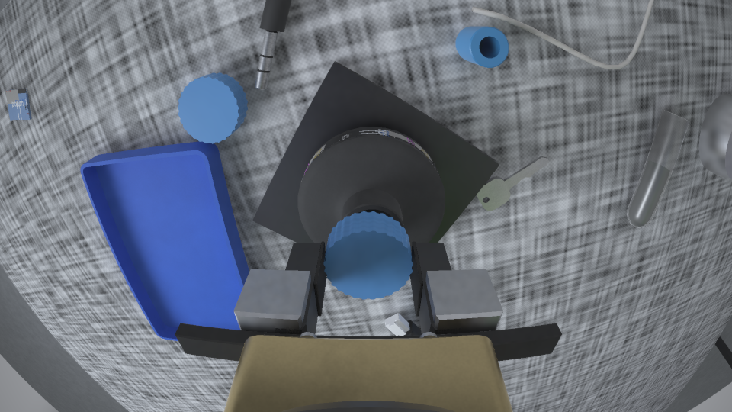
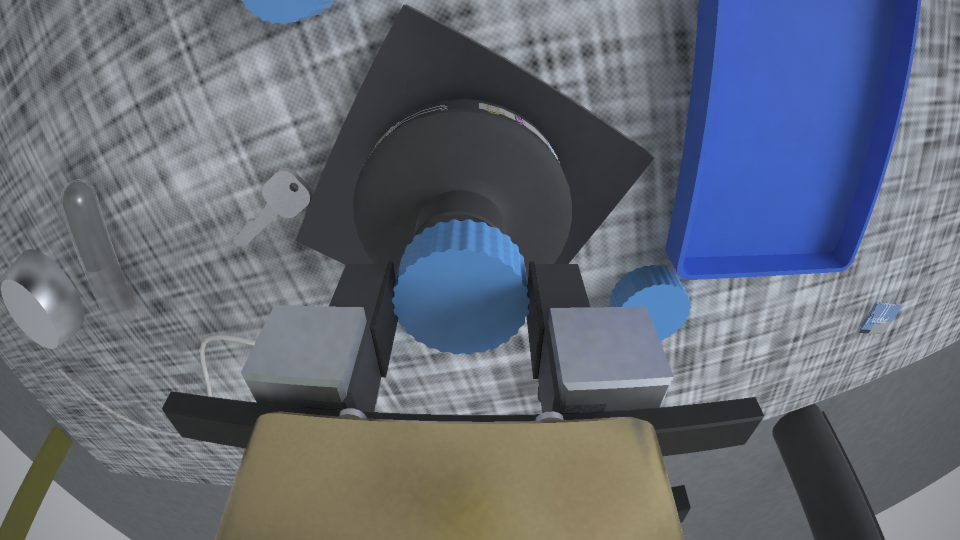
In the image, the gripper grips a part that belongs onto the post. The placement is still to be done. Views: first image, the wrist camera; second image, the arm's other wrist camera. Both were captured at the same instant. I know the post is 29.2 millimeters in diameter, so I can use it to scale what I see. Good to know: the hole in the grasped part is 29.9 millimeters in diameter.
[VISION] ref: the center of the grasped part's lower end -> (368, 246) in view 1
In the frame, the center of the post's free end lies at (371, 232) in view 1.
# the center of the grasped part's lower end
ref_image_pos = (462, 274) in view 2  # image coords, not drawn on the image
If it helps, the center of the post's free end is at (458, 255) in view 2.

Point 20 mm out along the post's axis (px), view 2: (455, 297)
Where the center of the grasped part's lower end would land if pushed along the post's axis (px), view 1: (368, 233)
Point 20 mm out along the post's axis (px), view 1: (372, 259)
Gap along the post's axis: 10 mm
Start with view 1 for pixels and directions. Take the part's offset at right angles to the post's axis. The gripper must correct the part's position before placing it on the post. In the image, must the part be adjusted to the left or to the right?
To the right
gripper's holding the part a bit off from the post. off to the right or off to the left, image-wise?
to the left
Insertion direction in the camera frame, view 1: [0.00, -0.48, 0.88]
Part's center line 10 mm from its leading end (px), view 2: (461, 296)
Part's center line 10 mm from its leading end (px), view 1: (368, 261)
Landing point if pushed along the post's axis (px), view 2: (463, 253)
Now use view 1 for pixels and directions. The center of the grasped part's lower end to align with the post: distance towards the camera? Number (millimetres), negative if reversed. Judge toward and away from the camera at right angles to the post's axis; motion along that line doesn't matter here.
1
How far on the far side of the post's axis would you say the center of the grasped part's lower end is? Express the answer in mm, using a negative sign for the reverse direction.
1
